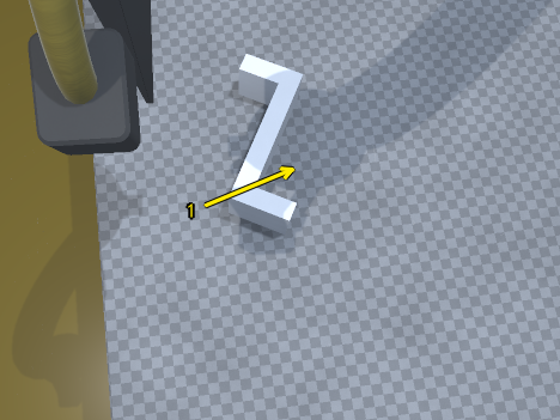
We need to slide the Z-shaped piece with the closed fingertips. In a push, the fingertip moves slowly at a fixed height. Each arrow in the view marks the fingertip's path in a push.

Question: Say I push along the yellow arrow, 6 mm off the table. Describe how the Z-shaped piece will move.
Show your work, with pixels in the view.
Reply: The push goes from [206, 205] to [292, 169].
In the view, it goes mostly right.
The center of mass is at [265, 144]. Projected to the push's height, it's at [264, 151].
The push's line passes below the center of mass.
Pushing right, below the center of mass, turns it counterclockwise.
Answer: It slides, and turns counterclockwise by about 35° (seen from above).
